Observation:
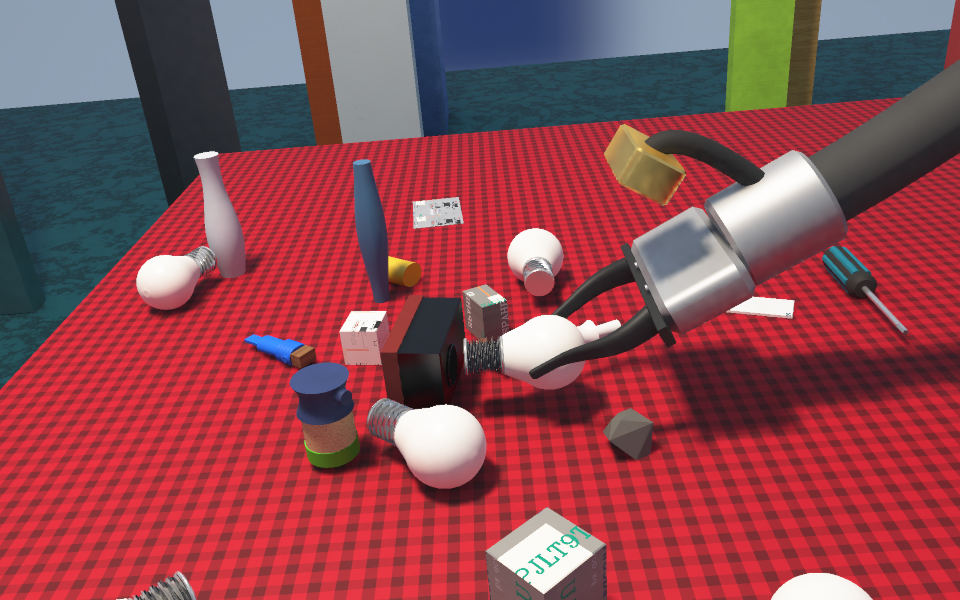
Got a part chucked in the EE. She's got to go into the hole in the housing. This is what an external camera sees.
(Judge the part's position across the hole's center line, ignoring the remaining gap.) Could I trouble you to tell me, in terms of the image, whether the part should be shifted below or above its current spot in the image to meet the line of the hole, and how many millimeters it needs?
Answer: Below, 6.1 mm
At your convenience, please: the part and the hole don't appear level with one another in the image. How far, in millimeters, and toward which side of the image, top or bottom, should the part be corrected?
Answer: Toward the bottom, 6.1 mm
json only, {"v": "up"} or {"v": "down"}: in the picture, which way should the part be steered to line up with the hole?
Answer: {"v": "down"}
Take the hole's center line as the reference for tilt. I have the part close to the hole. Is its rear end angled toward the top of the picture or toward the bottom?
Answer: Top
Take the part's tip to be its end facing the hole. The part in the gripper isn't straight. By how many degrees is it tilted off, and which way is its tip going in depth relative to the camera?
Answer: 9°, tip toward the camera
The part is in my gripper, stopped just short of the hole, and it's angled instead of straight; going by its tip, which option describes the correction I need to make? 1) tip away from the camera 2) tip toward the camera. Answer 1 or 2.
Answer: 1
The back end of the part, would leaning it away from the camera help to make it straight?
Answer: No
